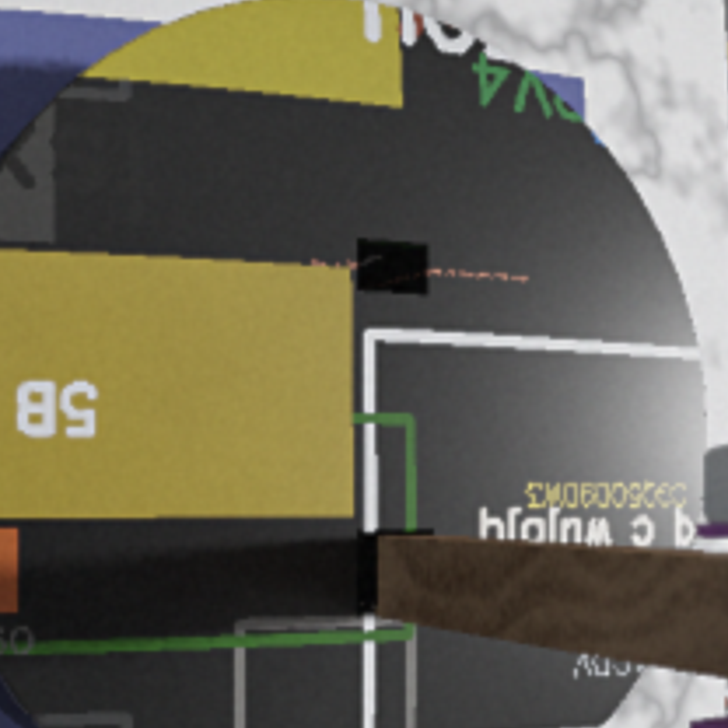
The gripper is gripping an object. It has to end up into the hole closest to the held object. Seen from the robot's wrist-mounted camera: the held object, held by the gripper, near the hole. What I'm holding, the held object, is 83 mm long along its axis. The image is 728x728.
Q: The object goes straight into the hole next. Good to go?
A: Yes. It's lined up and straight, so slide it straight in.
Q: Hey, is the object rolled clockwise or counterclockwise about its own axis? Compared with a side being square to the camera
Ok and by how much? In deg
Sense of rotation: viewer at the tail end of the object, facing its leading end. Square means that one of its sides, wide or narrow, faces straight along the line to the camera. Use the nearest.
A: 7 degrees counterclockwise
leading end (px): (411, 575)
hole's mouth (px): (395, 573)
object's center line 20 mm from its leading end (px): (521, 588)
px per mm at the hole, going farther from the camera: 8.9
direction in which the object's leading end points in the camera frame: [-0.27, -0.03, 0.96]
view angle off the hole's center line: 28 degrees
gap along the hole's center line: 3 mm
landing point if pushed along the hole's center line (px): (396, 574)
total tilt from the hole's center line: 0 degrees
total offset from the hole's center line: 0 mm
